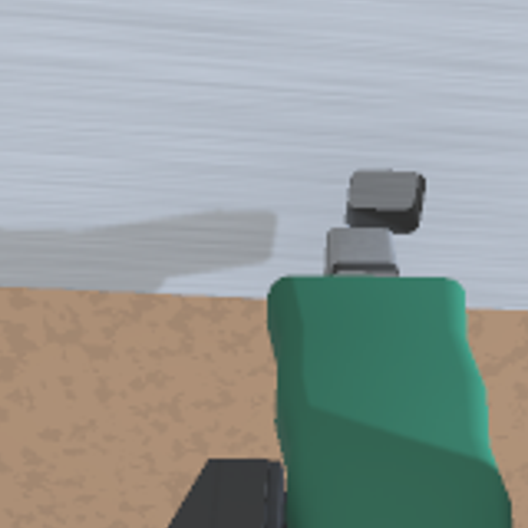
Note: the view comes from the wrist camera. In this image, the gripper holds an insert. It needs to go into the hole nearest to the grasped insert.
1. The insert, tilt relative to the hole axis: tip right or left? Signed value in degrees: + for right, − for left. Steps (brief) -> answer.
Tip at [357, 254]
30 mm back along its center line: [396, 511]
If it were straight, that would be at [387, 526]
The difference has a component of 10.5 px right
At about 13.95 px/mm, that's 10.5 / 13.95 = 0.8 mm
Its tail end leans asin(0.8 / 30) = 2° that way, so its tip points left
Final answer: -2
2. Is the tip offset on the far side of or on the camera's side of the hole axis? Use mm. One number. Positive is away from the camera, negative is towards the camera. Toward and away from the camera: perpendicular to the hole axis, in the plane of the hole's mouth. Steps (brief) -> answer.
Tip at [357, 254], hole at [385, 202]
Gap along the axis ≈ 4.8 mm
Pushed straight in, it lands at [353, 217]
Its miss has a component of 10.9 px away from the camera
Scale that way ≈ 9.59 px/mm
Offset = 10.9 / 9.59 = 1.1 mm
Final answer: 1.1
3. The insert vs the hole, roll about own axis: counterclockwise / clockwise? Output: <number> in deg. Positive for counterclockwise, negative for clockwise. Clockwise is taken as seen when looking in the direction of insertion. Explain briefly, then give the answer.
Across its tip, its midline runs from [325, 253] to [389, 254]
Matched to the hole, that would run from [325, 252] to [389, 255]
So it's rolled about 2° counterclockwise
Final answer: 2
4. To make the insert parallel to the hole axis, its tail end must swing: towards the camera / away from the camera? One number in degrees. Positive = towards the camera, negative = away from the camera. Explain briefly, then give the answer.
If it were straight, the insert would be seen about 40° from end-on
It's seen about 37° from end-on
Its tail end leans 40 - 37 = 3° towards the camera, so its tip points away from the camera
Final answer: -3
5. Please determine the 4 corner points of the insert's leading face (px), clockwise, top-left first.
[327, 225], [393, 227], [386, 281], [323, 280]
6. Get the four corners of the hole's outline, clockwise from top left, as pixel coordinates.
[352, 169], [426, 174], [416, 234], [345, 230]
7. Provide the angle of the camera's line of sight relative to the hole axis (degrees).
38°
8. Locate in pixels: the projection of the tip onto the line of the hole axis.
[390, 239]
